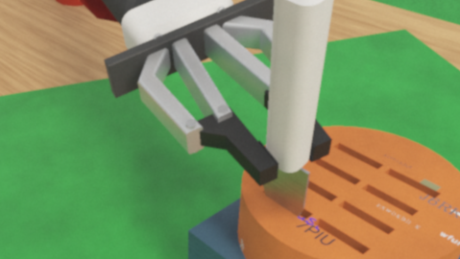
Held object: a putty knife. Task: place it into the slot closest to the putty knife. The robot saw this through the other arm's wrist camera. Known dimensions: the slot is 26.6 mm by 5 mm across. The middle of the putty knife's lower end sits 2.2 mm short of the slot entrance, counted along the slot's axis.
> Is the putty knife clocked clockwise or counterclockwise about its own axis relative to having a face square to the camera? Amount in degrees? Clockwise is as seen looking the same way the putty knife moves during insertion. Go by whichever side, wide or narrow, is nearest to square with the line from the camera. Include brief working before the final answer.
Across its tip, its midline runs from (266,195) to (298,216)
Square to the camera, that would run from (261,204) to (302,207)
So it's rolled about 35° clockwise
So: Clockwise, 35°

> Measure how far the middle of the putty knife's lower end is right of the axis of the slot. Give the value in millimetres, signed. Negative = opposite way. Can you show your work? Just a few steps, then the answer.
Tip at (281,205), slot at (287,202)
Gap along the axis ≈ 2.2 mm
Pushed straight in, it lands at (281,209)
Its miss has a component of 4.5 px left
Scale that way ≈ 2.21 px/mm
Offset = 4.5 / 2.21 = 2.0 mm
So: -2.0

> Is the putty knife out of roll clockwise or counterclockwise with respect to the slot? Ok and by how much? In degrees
Counterclockwise, 3°

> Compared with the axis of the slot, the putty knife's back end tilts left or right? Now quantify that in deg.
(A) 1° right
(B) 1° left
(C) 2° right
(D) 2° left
D

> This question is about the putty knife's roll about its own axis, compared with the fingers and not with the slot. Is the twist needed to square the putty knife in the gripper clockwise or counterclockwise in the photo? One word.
clockwise

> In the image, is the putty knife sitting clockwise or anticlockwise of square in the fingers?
anticlockwise

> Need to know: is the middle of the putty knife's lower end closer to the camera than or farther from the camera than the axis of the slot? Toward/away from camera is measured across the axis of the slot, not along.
Closer

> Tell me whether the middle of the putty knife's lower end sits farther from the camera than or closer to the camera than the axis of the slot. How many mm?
Closer, 5.2 mm

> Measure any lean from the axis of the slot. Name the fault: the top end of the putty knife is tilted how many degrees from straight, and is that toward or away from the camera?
13 degrees toward the camera

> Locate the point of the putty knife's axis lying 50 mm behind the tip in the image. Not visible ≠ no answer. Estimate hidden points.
(289,129)

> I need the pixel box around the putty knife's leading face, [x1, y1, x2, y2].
[265, 195, 298, 216]

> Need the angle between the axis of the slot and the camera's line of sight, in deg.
50°

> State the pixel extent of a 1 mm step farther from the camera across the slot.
1.4

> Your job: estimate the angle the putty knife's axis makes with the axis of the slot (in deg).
13°
